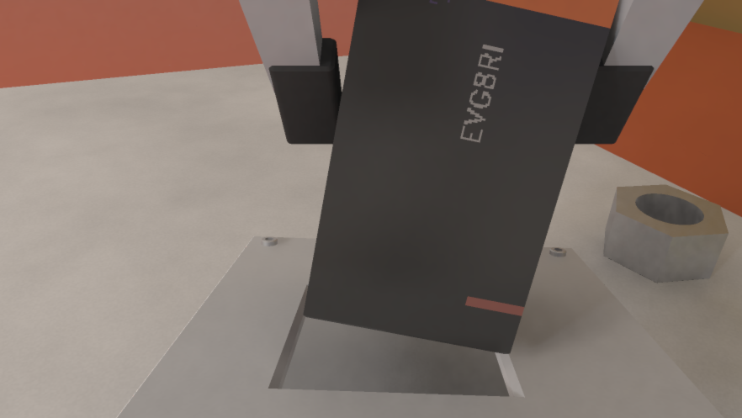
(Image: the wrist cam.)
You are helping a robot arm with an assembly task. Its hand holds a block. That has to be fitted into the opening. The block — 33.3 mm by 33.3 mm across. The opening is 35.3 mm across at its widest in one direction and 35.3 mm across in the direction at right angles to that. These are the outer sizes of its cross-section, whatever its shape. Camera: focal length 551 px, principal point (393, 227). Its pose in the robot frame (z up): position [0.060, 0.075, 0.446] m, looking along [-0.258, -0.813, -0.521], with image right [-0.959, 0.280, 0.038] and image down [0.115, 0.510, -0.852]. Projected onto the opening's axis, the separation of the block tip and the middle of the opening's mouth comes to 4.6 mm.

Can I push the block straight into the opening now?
Not yet. Swing the block's tail end 10 deg left, pivoting on its tip. Move the block 1.3 mm left and 5.9 mm closer to the camera. Then push it straight in.
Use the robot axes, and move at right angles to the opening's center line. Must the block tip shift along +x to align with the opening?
Yes
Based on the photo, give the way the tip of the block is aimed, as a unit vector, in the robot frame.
[0.23, 0.18, -0.96]
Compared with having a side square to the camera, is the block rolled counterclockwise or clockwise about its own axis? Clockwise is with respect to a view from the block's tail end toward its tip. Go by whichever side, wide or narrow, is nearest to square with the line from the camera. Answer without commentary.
Counterclockwise
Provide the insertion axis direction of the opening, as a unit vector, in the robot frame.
[0.07, 0.23, -0.97]
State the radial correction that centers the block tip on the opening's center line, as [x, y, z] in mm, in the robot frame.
[3.0, 5.0, 1.4]
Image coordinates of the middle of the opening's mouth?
(396, 330)
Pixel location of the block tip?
(405, 293)
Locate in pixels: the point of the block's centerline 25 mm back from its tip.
(435, 163)
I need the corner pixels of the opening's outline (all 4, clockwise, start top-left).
(311, 286), (480, 292), (515, 392), (277, 384)
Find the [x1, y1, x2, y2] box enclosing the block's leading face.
[306, 247, 505, 354]
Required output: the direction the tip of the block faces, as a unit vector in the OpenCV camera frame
[-0.20, 0.93, 0.30]
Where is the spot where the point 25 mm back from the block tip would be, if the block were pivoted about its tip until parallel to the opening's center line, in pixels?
(411, 160)
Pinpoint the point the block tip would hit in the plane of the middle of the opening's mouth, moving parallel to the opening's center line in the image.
(403, 315)
